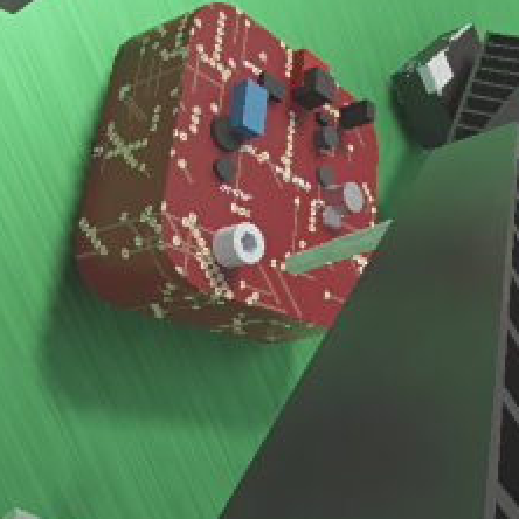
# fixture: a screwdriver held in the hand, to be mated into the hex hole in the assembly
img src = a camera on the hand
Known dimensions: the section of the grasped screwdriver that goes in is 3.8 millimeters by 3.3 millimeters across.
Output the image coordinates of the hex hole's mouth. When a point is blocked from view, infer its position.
(249, 242)

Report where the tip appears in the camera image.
(290, 265)

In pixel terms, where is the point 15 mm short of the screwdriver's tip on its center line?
(360, 242)

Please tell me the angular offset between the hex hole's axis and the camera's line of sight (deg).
46.7°

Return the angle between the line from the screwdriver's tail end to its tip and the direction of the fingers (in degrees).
87.3°

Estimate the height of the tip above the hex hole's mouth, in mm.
11.9 mm

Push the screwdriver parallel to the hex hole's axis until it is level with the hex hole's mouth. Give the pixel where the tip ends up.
(241, 275)

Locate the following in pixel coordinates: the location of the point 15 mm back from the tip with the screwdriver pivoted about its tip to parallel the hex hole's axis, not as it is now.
(357, 251)

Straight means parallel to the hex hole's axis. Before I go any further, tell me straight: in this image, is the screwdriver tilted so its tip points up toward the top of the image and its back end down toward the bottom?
No

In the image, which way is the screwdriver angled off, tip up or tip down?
Tip down

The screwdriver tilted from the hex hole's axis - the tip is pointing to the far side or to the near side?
near side

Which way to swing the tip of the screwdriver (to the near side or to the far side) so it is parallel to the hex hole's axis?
far side

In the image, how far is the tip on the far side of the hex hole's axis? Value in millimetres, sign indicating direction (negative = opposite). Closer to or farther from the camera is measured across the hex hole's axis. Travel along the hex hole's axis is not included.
-3.9

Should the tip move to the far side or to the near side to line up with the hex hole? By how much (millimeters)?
far side, 3.9 mm
